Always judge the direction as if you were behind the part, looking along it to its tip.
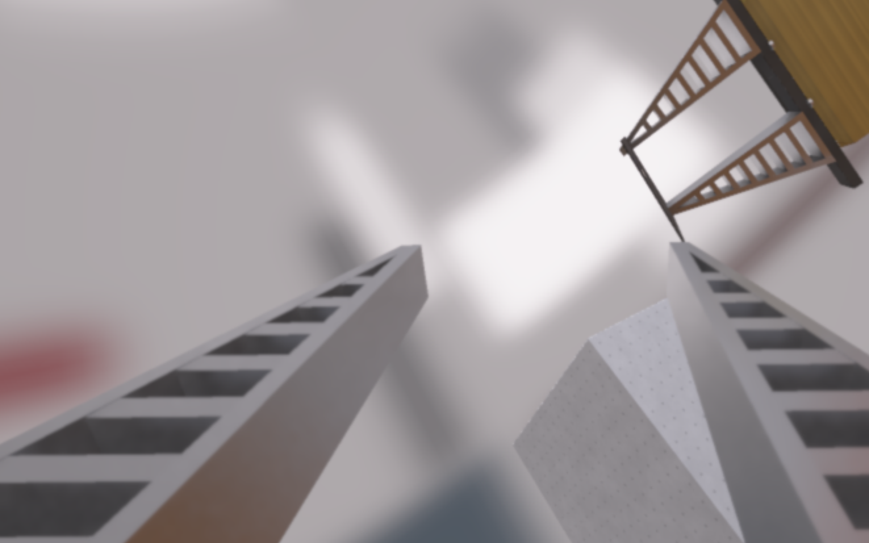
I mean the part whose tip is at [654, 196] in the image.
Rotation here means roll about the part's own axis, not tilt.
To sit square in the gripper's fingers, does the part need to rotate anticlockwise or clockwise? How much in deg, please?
Clockwise, 5 degrees
